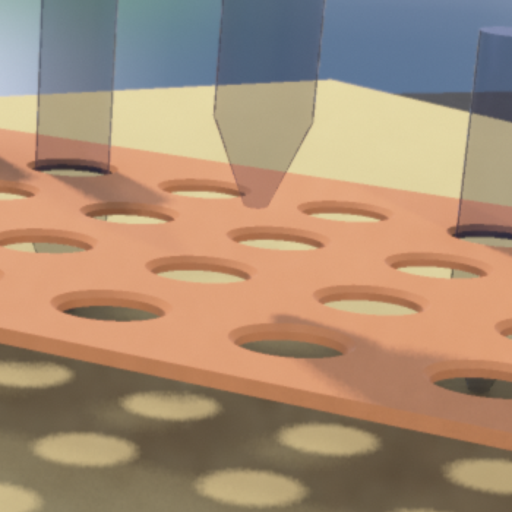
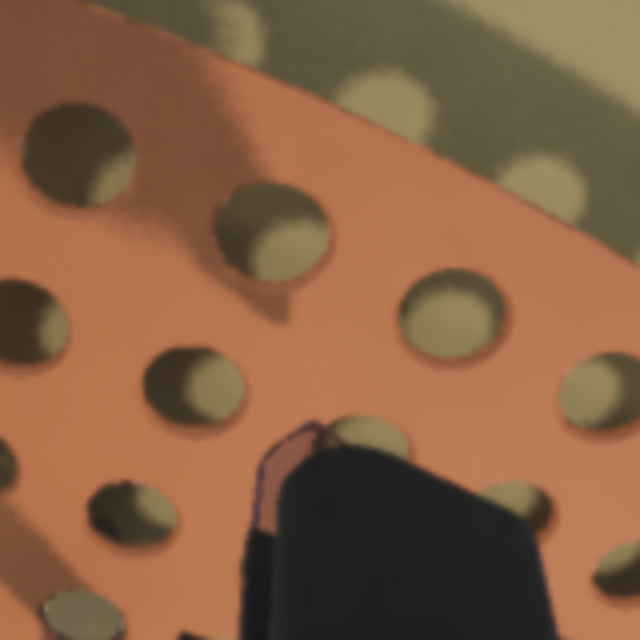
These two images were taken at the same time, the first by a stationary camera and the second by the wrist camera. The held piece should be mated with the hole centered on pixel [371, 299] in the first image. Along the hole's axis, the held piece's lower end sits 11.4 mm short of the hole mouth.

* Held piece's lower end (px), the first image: (255, 204)
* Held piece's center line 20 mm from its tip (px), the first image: (270, 41)
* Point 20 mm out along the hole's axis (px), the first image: (387, 139)
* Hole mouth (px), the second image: (191, 392)
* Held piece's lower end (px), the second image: (313, 431)
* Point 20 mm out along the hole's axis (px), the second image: (174, 492)
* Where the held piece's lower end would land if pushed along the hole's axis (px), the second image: (314, 377)
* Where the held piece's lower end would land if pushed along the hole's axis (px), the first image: (248, 296)

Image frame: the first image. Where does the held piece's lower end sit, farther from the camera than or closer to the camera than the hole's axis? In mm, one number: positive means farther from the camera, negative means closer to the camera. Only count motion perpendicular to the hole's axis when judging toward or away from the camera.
-3.0

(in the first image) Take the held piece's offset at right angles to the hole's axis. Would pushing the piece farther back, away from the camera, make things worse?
No

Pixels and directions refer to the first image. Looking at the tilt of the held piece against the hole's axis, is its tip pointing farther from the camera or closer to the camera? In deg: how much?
Farther, 6.3°

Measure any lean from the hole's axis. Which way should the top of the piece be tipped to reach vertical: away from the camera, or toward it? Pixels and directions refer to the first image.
away

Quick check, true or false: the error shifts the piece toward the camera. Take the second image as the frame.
True

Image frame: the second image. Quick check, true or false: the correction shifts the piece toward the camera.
False
